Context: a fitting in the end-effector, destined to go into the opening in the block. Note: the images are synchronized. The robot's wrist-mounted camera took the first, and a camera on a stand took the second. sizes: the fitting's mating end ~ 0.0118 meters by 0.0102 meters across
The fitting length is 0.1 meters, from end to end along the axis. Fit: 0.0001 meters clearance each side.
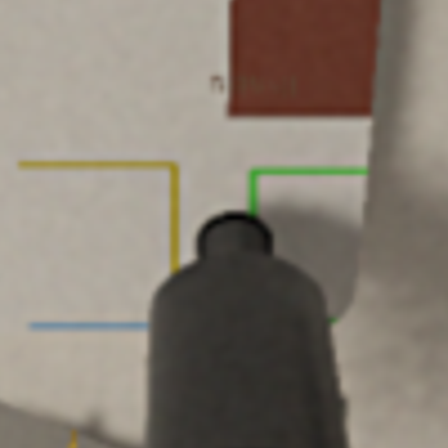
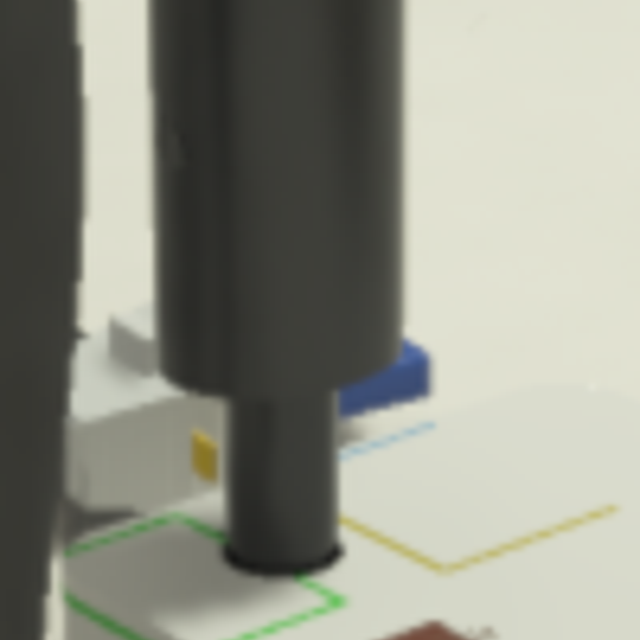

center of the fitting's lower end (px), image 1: (234, 246)
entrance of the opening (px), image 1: (234, 246)
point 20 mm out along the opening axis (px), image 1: (238, 319)
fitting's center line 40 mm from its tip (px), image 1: (243, 407)
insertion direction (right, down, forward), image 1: [0.00, -0.62, 0.79]
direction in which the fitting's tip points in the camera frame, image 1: [0.00, -0.62, 0.79]
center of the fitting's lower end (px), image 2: (282, 550)
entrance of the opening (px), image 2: (282, 551)
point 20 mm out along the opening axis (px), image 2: (280, 345)
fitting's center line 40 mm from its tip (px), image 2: (279, 126)
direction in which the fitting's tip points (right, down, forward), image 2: [0.02, 0.92, 0.40]
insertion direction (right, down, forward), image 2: [0.02, 0.92, 0.40]
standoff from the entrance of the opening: 0 mm
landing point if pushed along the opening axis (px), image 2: (282, 551)
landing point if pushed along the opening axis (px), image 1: (234, 246)
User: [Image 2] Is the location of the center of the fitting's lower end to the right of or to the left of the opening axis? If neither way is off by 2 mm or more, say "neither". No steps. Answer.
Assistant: neither
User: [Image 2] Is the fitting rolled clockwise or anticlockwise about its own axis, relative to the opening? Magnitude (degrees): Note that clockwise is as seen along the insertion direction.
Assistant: 0.0°
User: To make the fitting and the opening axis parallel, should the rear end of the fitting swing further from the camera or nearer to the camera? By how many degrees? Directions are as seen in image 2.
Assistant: 0.0°
